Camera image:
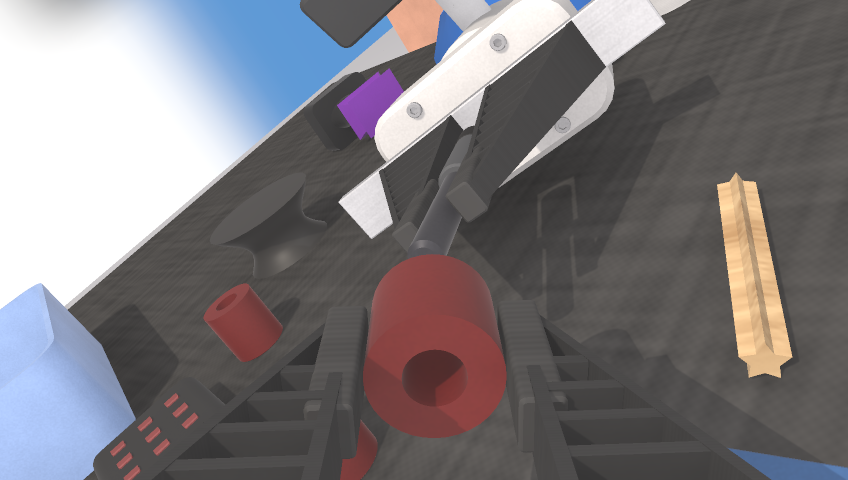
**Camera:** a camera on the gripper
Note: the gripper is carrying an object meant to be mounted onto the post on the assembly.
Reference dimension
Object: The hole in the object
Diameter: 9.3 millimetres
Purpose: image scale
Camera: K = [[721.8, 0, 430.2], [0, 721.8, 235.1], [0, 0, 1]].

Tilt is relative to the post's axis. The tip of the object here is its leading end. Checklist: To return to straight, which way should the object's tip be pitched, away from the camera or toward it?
The tip should be pitched 8.9° toward the camera.
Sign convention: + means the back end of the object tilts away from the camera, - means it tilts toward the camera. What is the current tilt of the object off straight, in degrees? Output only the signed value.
-8.9
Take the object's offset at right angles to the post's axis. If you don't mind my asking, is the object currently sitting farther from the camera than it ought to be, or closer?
closer
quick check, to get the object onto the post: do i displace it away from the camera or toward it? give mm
away from the camera, 4 mm
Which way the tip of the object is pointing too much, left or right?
It points too much to the left.
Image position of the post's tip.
(424, 259)
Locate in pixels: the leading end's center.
(432, 308)
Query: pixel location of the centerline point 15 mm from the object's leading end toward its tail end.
(433, 355)
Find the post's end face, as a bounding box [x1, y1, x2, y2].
[411, 247, 437, 271]
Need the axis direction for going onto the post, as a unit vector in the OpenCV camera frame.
[0.20, -0.43, 0.88]
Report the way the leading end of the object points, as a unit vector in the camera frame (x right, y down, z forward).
[-0.01, -0.37, 0.93]
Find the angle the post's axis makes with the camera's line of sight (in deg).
30.5
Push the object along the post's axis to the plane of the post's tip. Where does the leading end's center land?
(454, 250)
